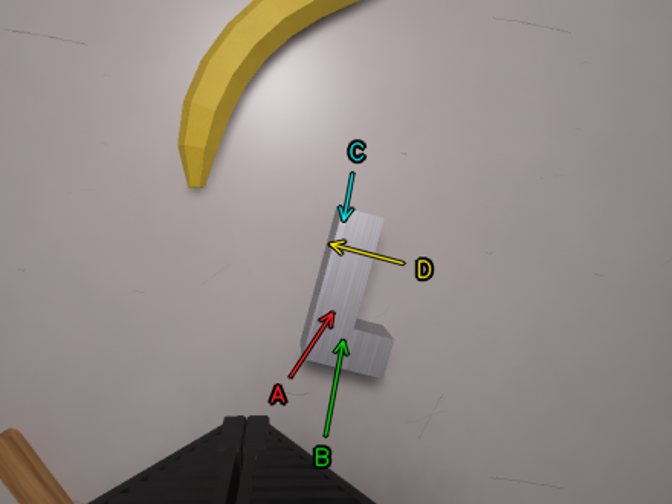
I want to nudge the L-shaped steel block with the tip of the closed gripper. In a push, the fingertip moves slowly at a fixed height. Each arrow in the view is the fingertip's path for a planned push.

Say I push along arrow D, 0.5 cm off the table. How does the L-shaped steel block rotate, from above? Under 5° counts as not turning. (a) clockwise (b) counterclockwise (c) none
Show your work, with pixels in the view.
The push goes from (403, 263) to (330, 244).
In the view, it goes mostly left.
The center of mass is at (344, 297).
The push's line passes above the center of mass.
Pushing left, above the center of mass, turns it counterclockwise.
Answer: b
